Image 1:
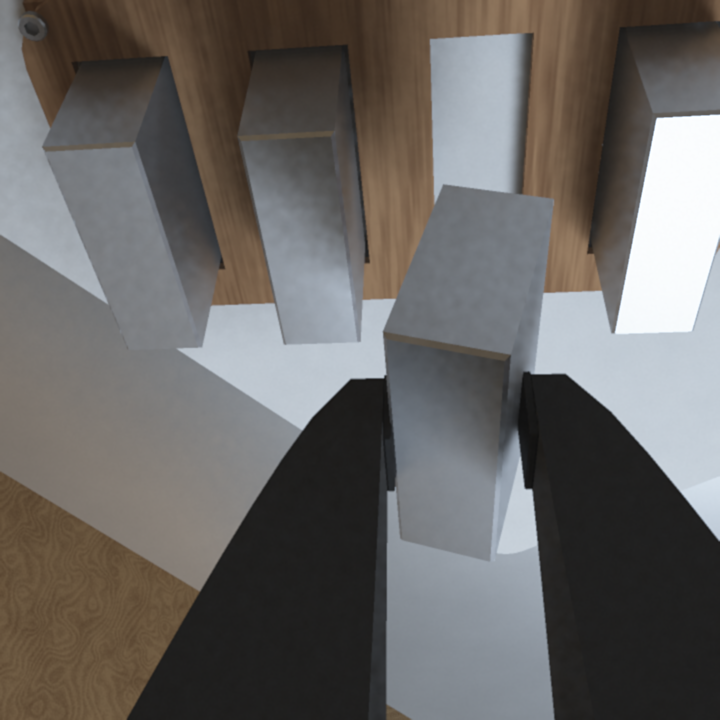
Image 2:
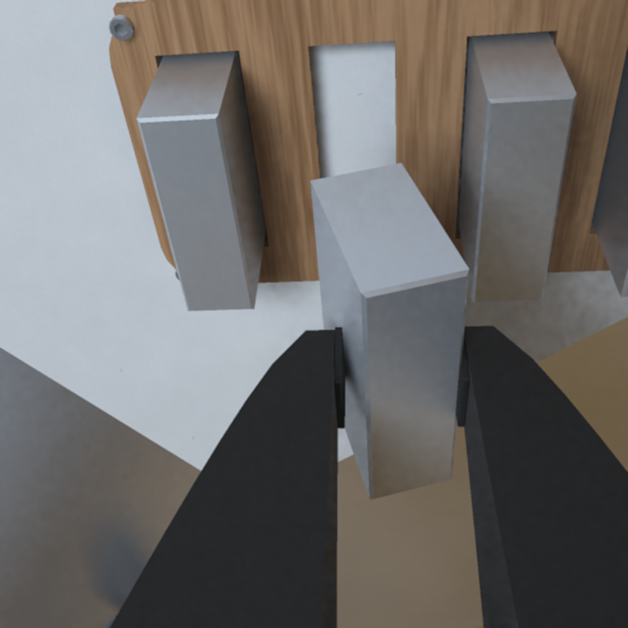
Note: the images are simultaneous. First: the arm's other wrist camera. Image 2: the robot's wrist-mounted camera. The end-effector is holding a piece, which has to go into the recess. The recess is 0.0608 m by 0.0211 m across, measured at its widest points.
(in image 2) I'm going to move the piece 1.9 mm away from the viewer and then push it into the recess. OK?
Not yet. That move goes the wrong way. Tilt the piece's tail end 16 degrees to the left, pivoting on its leading end. Shift the piece 1.9 mm toward the viewer. Then guide it straight in.
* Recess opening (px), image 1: (479, 159)
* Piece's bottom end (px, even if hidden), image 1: (492, 312)
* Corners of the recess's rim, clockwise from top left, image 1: (430, 39), (534, 32), (518, 257), (436, 260)
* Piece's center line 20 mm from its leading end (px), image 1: (467, 391)
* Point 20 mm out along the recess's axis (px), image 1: (484, 215)
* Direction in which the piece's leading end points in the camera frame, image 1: [0.31, -0.73, 0.61]
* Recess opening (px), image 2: (356, 153)
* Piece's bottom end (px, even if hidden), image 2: (359, 282)
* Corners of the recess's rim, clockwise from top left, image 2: (308, 46), (395, 40), (397, 241), (325, 244)
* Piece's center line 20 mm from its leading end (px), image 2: (387, 343)
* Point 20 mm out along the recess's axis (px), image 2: (356, 195)
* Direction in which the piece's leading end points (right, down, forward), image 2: [-0.24, -0.65, 0.73]
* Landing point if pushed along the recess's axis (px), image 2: (359, 159)
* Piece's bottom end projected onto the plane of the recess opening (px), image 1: (476, 153)
